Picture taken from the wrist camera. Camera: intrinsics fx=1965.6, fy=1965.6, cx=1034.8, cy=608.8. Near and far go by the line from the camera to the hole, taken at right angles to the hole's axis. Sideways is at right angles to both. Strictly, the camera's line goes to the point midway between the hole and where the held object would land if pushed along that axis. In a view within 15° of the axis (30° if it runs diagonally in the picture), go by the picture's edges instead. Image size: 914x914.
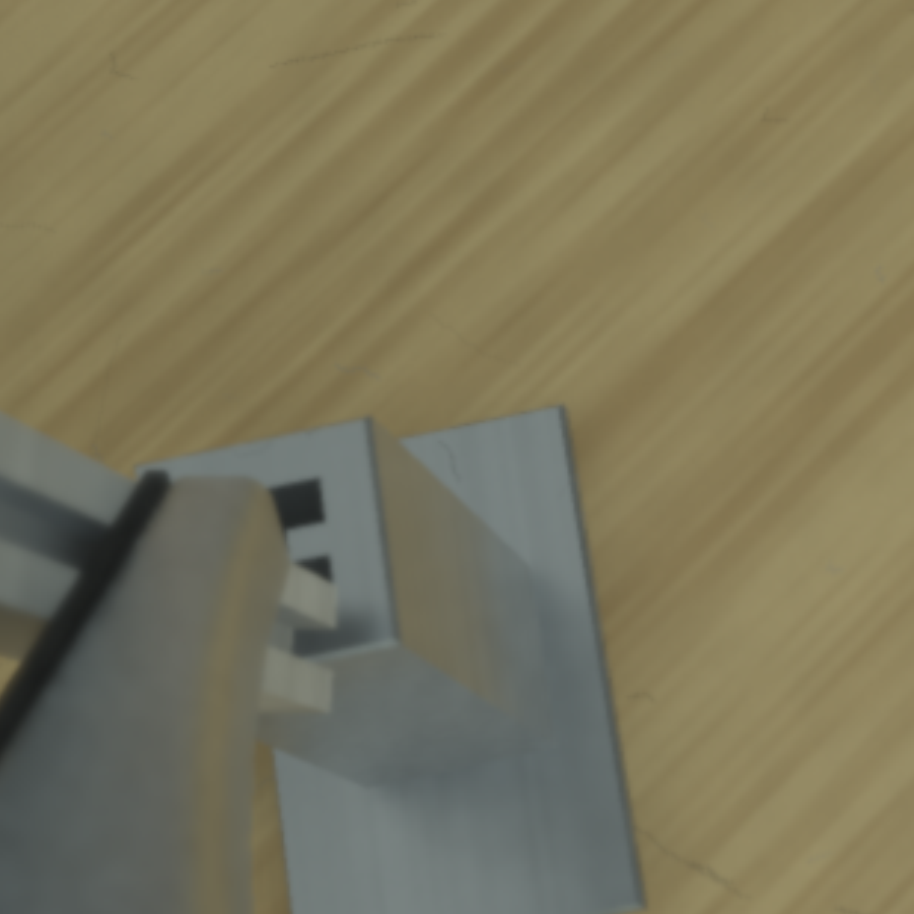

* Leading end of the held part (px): [269, 649]
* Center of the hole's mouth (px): [262, 551]
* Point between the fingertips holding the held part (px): [83, 521]
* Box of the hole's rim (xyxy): [193, 479, 333, 624]
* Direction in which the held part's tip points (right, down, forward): [0.01, 0.17, 0.98]
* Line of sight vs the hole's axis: 28.0 deg
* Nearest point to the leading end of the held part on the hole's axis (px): [243, 538]
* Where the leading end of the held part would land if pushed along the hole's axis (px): [289, 660]
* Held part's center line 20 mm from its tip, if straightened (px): [122, 568]
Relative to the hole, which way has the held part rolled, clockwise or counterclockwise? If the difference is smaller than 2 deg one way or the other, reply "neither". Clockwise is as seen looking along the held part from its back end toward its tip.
Clockwise
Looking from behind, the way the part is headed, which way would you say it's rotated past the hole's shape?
Clockwise.
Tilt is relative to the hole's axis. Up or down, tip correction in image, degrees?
Down 2.9°
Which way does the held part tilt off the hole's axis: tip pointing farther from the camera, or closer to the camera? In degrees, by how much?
3.3 deg farther
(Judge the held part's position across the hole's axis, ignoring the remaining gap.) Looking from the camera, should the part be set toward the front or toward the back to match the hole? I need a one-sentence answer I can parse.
It should be set toward the back.
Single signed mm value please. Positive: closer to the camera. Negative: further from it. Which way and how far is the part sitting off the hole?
6.0
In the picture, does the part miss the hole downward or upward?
It misses downward in the picture.
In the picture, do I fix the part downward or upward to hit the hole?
Fix it upward in the picture.
